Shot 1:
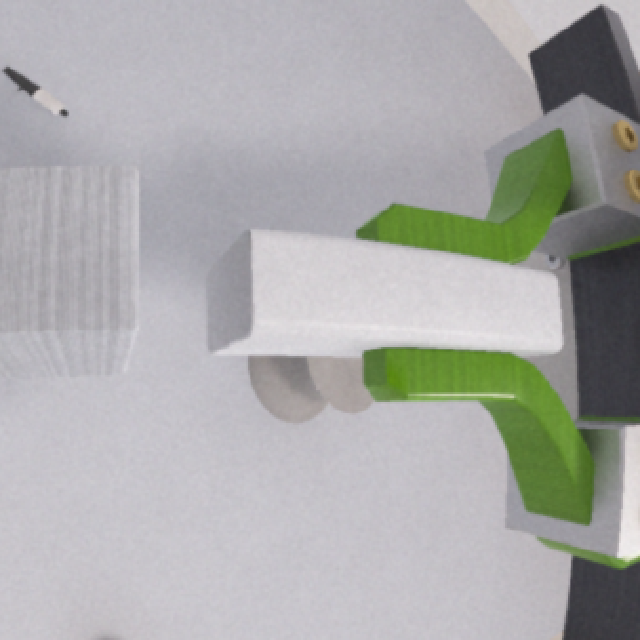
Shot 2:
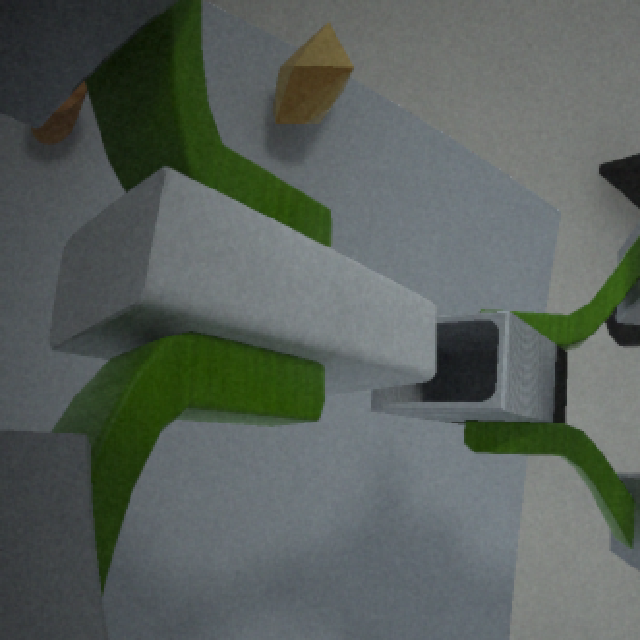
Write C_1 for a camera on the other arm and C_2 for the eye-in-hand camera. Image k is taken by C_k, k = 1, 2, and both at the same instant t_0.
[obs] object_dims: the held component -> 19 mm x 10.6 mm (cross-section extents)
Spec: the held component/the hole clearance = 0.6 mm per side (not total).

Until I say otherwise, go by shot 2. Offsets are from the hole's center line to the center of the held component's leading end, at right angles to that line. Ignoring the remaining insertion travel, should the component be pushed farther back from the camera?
No.

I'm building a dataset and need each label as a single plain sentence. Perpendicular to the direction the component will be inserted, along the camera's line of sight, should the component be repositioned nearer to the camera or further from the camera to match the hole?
It should be repositioned nearer to the camera.

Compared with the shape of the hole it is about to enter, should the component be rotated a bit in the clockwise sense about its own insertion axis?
Yes

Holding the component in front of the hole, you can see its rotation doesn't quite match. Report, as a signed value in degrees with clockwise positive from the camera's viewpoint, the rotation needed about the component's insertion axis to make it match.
+5 degrees

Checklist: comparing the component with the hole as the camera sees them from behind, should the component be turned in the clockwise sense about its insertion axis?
Yes
